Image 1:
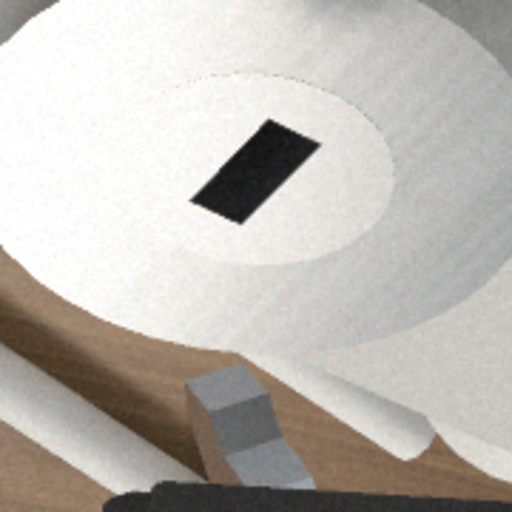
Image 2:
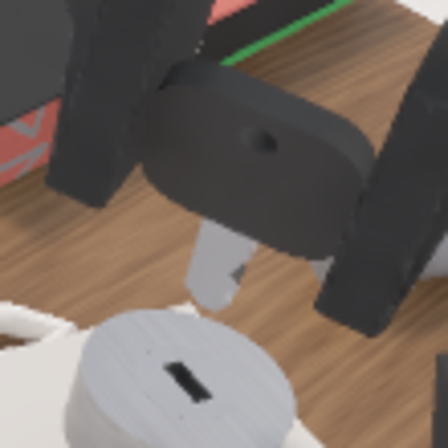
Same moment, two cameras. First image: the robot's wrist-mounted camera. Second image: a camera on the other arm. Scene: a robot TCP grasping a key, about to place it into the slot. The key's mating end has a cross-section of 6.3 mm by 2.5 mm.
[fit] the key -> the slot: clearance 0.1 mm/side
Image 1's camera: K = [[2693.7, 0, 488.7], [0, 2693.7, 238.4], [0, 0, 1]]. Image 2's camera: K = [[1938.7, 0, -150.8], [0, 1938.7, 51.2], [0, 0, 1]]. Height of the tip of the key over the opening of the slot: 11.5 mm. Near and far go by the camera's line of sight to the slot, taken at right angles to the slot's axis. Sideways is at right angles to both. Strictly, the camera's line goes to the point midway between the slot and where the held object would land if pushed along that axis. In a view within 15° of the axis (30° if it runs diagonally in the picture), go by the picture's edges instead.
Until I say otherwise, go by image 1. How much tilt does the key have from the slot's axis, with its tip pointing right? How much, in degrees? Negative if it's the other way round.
-24

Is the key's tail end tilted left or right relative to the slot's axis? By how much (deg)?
right, 24°

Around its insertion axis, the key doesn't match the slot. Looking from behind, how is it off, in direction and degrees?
Counter-clockwise by 34°

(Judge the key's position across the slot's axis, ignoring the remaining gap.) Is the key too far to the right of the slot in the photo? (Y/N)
N

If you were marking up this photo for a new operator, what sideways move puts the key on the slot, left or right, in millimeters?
Right, 1.0 mm

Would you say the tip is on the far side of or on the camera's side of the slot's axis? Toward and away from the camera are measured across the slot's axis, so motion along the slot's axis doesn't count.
far side

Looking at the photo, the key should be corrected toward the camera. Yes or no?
Yes

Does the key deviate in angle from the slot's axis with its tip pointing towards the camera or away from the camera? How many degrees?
away, 4°

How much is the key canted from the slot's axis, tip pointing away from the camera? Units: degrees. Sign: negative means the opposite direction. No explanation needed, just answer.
4
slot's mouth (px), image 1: (254, 172)
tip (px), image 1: (214, 386)
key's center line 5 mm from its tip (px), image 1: (258, 474)
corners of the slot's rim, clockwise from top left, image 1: (268, 117), (322, 143), (241, 225), (188, 200)
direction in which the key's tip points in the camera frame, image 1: [-0.41, -0.67, 0.62]
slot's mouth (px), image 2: (187, 382)
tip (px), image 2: (211, 299)
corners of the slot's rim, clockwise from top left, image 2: (161, 366), (180, 360), (214, 398), (195, 403)
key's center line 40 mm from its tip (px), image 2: (271, 106)
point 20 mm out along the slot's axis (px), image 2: (233, 248)
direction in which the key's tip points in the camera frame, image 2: [0.01, 0.57, 0.82]
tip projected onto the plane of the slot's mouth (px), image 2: (185, 374)
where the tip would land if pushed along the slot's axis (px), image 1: (231, 181)
